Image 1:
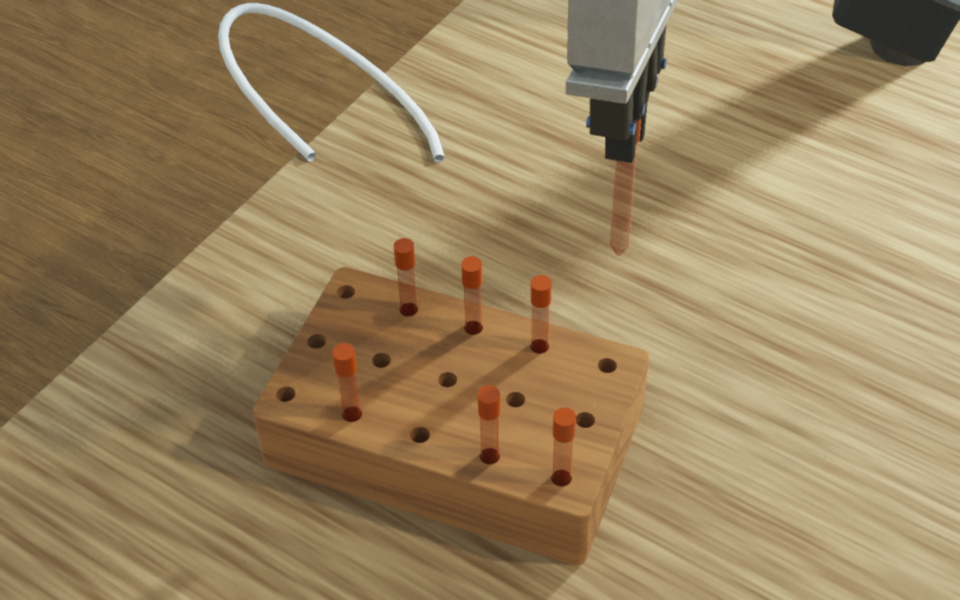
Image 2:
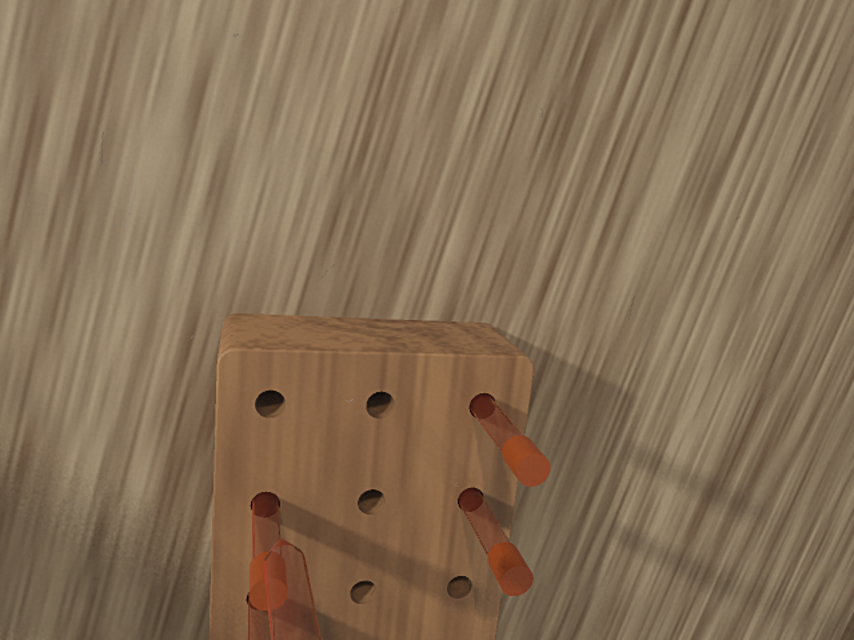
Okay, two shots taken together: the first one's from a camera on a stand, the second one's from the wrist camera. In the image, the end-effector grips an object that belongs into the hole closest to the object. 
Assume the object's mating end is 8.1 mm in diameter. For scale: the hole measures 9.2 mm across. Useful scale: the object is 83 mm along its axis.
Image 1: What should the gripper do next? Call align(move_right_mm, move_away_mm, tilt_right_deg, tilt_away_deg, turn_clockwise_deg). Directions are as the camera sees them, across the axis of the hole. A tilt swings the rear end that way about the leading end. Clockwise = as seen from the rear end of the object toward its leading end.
align(-0.7, 0.5, 1, 2, 0)
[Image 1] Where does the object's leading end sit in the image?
[618, 254]
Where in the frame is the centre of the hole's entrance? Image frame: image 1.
[607, 365]
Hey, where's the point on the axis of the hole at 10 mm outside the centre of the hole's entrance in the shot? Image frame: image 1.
[608, 352]
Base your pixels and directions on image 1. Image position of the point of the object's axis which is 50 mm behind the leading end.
[624, 174]
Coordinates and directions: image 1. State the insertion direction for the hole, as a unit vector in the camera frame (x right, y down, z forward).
[0.01, 0.66, 0.75]
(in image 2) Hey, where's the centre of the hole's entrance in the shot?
[270, 404]
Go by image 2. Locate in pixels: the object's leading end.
[281, 543]
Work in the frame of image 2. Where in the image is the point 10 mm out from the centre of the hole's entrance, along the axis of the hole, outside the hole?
[271, 417]
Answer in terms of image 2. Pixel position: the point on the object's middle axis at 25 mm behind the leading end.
[293, 622]
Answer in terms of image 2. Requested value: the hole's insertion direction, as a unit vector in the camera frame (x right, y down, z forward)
[-0.23, -0.27, 0.94]
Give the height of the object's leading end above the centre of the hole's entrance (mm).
78 mm
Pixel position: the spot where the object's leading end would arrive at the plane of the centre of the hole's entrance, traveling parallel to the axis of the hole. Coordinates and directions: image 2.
[271, 401]
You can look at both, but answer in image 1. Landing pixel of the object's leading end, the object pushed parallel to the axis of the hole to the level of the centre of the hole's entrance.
[608, 366]
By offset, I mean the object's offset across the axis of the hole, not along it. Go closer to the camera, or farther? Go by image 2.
Farther.
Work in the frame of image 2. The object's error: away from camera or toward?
Toward the camera.
